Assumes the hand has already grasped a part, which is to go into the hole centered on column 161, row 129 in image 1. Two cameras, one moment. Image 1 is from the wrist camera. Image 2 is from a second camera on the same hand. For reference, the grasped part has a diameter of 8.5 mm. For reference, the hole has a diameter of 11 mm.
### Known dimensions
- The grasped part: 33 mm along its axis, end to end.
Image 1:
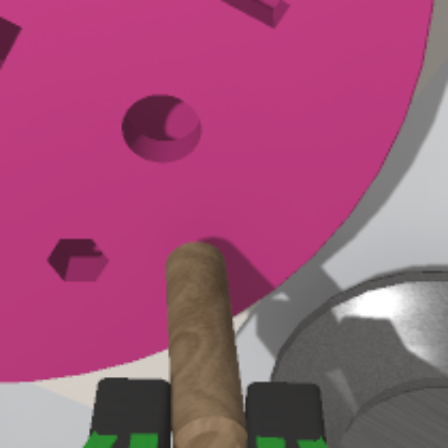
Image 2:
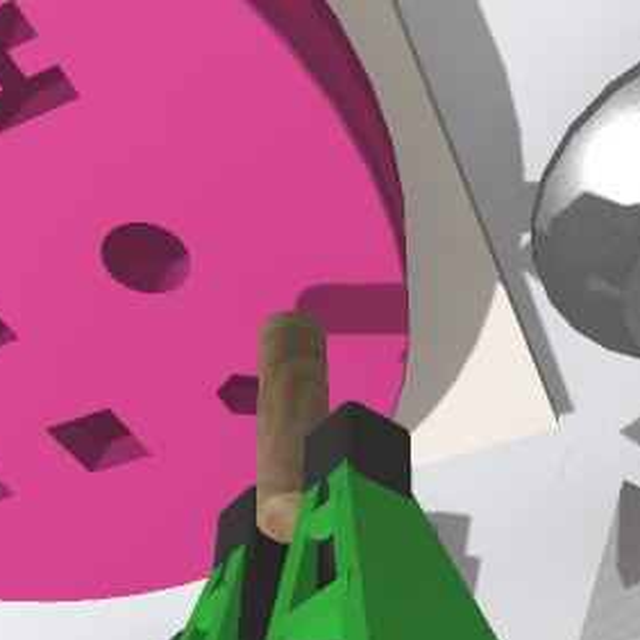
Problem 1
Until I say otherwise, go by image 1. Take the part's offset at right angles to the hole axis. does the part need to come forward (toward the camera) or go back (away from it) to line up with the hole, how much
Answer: forward, 19 mm
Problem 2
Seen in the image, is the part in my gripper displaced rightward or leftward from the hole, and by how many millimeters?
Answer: Rightward, 6 mm
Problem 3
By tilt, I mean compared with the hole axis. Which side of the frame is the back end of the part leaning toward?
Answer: Right
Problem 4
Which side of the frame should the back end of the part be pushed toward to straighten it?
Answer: Left
